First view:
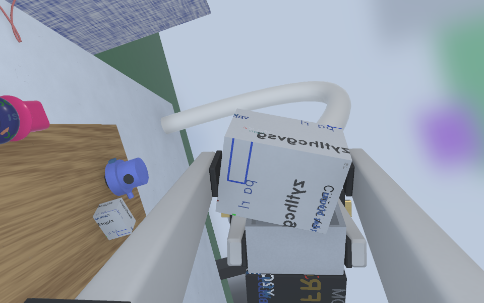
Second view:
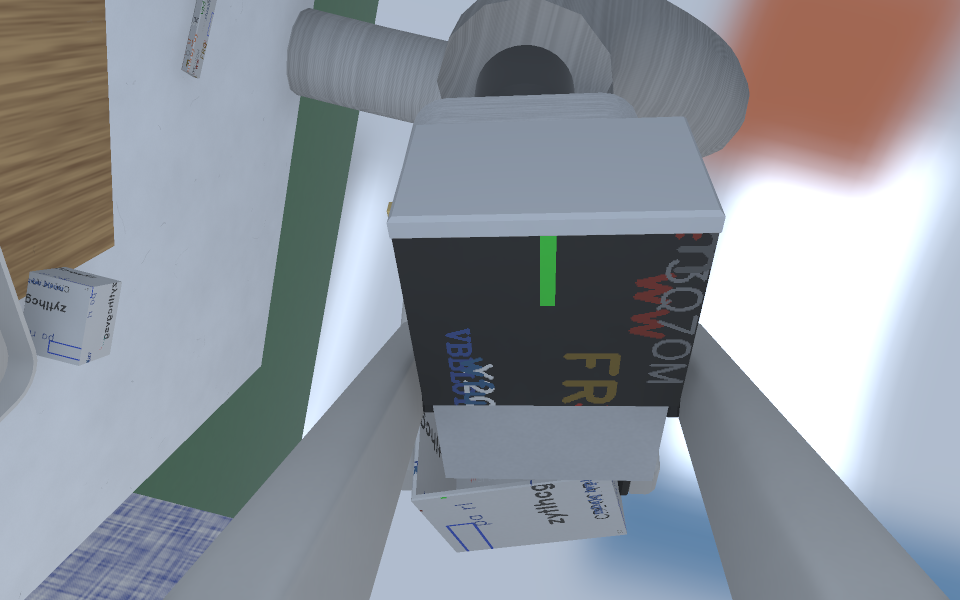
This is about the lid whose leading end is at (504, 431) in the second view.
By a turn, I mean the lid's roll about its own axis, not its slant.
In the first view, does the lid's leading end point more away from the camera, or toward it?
Away
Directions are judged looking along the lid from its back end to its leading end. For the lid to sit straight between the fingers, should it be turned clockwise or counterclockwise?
Counterclockwise
